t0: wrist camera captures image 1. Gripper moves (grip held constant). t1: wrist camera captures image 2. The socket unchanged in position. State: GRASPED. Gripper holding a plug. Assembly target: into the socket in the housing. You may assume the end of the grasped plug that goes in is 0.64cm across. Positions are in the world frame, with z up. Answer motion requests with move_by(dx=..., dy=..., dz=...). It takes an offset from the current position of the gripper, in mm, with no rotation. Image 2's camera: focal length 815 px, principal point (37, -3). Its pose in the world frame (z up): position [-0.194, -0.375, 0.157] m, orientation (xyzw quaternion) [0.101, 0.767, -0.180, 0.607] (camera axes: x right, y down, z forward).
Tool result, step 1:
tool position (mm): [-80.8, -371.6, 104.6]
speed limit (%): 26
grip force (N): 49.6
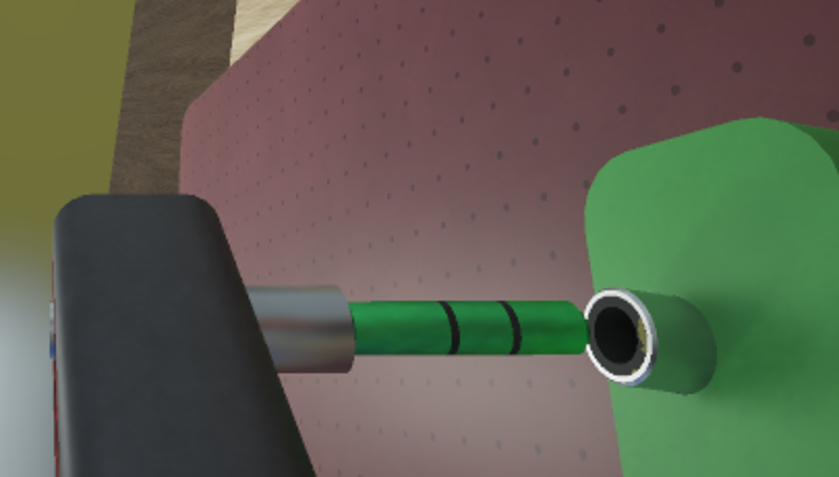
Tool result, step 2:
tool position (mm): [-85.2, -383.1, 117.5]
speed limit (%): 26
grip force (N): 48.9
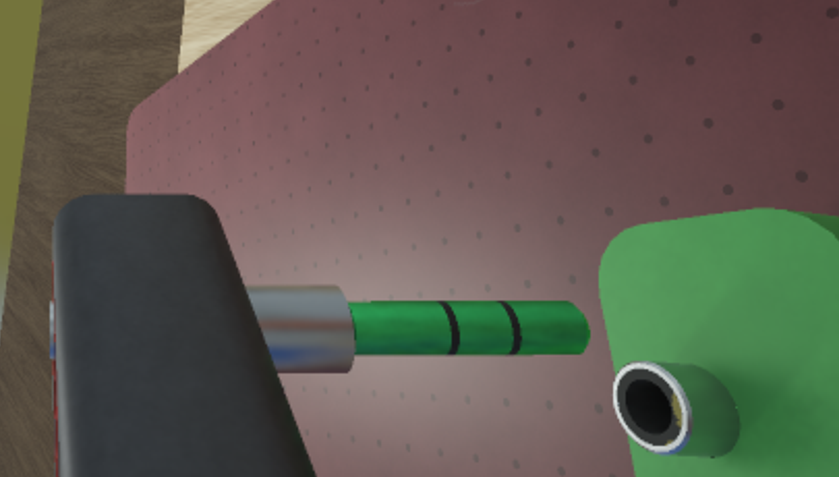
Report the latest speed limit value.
26%
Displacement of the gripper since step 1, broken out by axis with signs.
[-4.4, -11.5, 12.9]
